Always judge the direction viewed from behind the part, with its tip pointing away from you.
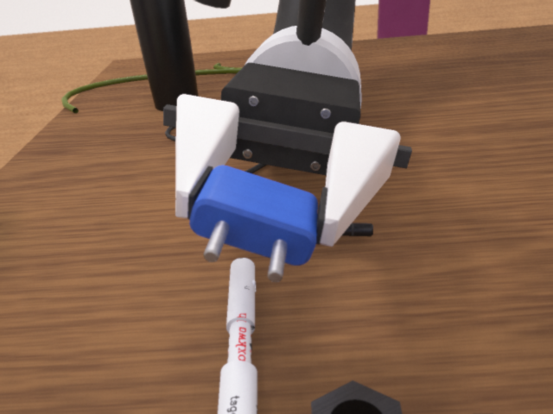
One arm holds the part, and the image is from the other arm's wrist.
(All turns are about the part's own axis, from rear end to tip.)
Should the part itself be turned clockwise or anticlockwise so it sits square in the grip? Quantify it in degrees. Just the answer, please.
10° clockwise
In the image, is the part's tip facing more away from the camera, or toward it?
toward
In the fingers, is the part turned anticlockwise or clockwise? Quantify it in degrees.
10° anticlockwise
